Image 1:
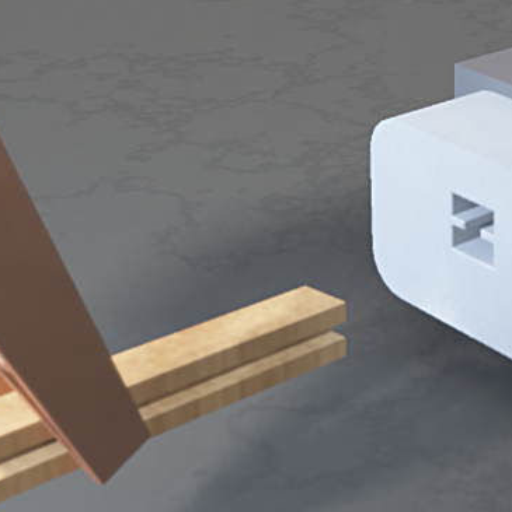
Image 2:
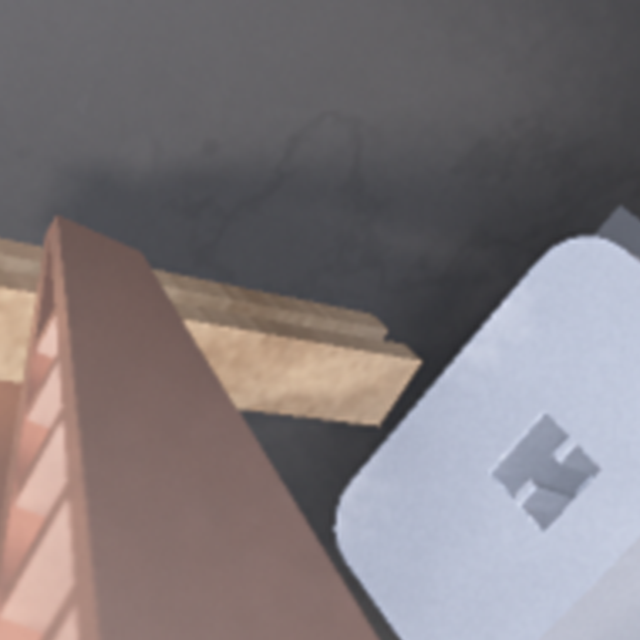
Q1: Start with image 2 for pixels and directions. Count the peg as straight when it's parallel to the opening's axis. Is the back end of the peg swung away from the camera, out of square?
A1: No
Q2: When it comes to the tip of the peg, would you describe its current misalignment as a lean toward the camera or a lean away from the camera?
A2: Away
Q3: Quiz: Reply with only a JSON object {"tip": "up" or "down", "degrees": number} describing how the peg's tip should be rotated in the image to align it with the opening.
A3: {"tip": "down", "degrees": 7}
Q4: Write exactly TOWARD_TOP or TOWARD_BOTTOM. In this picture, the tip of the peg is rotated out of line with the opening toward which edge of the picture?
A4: TOWARD_TOP
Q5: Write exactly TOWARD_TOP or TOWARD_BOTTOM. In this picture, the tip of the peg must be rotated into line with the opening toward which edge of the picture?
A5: TOWARD_BOTTOM
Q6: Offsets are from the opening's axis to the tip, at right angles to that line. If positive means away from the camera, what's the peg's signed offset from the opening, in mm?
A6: +6 mm
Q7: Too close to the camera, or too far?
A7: Too far.
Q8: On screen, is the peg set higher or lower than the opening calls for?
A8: higher
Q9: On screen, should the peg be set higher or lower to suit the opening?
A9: lower
